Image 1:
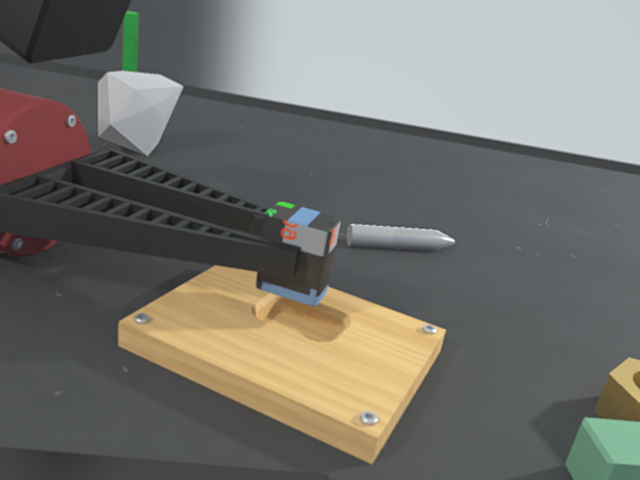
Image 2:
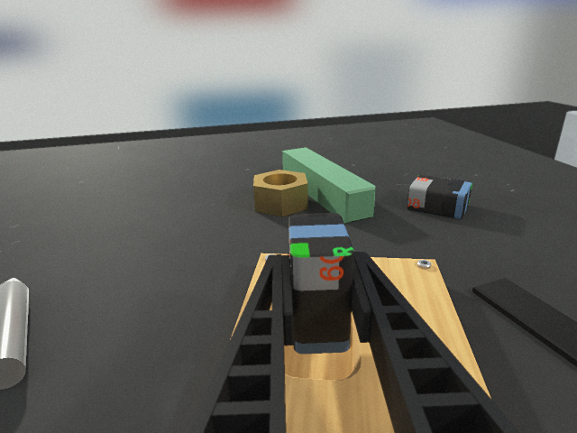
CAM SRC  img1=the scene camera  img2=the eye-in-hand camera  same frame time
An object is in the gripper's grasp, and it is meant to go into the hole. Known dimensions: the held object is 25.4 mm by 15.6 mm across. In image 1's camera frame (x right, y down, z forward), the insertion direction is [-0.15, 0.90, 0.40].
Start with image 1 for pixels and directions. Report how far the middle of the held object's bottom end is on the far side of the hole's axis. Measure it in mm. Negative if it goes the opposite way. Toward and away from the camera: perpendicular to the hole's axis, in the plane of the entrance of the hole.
2.0
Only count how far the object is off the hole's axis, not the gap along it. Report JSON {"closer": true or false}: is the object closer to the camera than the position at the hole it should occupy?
{"closer": false}
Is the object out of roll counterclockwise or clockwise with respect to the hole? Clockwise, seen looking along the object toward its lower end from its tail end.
counterclockwise
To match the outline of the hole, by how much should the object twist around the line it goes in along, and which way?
Clockwise, 8°.
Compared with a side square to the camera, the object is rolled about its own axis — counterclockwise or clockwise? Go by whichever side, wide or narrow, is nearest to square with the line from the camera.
clockwise
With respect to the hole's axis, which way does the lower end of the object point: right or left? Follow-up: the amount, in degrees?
left, 1 degree
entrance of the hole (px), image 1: [301, 314]
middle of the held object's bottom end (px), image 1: [291, 289]
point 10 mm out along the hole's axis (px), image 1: [305, 292]
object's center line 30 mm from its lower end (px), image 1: [303, 217]
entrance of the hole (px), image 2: [318, 335]
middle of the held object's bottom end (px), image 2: [318, 324]
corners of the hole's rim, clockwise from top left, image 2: [289, 302], [352, 305], [355, 376], [276, 371]
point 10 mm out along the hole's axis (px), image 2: [318, 310]
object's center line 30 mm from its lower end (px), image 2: [318, 234]
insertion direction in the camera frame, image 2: [0.03, 0.91, 0.42]
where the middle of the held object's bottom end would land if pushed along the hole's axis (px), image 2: [318, 347]
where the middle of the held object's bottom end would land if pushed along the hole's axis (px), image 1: [288, 310]
